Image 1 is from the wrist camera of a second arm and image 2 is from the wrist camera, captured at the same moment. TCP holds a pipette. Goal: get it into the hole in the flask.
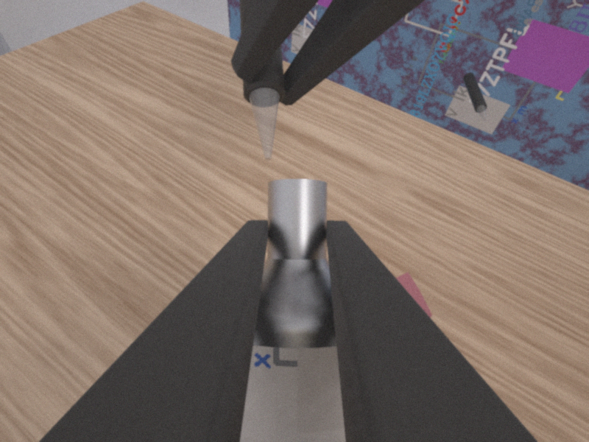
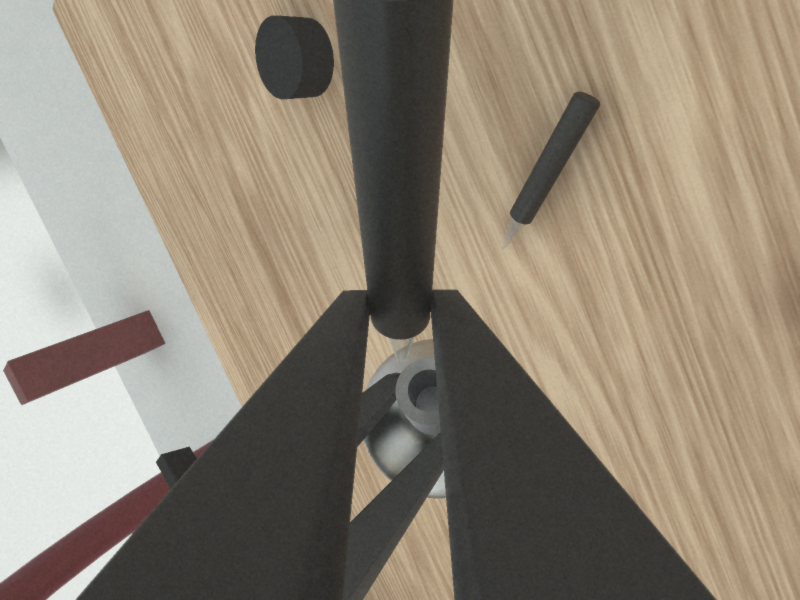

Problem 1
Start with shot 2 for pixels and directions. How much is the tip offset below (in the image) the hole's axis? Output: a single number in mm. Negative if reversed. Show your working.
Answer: Tip at (401, 360), hole at (428, 390)
Gap along the axis ≈ 7.4 mm
Pushed straight in, it lands at (405, 367)
Its miss has a component of 23.3 px toward the top of the picture
Scale that way ≈ 3.63 px/mm
Offset = 23.3 / 3.63 = 6.4 mm
=> -6.4
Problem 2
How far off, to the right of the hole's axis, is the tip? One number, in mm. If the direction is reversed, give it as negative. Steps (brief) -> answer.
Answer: Tip at (401, 360), hole at (428, 390)
Gap along the axis ≈ 7.4 mm
Pushed straight in, it lands at (405, 367)
Its miss has a component of 23.4 px left
Scale that way ≈ 3.67 px/mm
Offset = 23.4 / 3.67 = 6.4 mm
=> -6.4
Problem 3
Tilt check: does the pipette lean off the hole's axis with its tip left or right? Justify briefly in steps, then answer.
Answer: Tip at (401, 360)
50 mm back along its center line: (398, 227)
If it were straight, that would be at (361, 280)
The difference has a component of 34.6 px right
At about 5.81 px/mm, that's 34.6 / 5.81 = 6.0 mm
Its tail end leans asin(6.0 / 50) = 7° that way, so its tip points left
=> left
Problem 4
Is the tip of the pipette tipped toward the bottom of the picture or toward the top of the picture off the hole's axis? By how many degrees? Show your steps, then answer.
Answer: Tip at (401, 360)
50 mm back along its center line: (398, 227)
If it were straight, that would be at (361, 280)
The difference has a component of 54.7 px toward the top of the picture
At about 5.22 px/mm, that's 54.7 / 5.22 = 10.5 mm
Its tail end leans asin(10.5 / 50) = 12° that way, so its tip points toward the bottom of the picture
=> 12° down
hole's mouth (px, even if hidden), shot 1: (297, 183)
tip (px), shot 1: (268, 158)
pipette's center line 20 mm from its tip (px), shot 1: (264, 101)
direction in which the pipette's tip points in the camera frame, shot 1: [0.07, 0.96, -0.26]
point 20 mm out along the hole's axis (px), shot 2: (421, 372)
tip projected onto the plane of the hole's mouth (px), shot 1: (267, 182)
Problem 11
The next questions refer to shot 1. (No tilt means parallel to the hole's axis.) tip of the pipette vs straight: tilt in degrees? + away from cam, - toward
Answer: -13°
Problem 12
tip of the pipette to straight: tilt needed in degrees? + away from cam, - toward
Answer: +13°
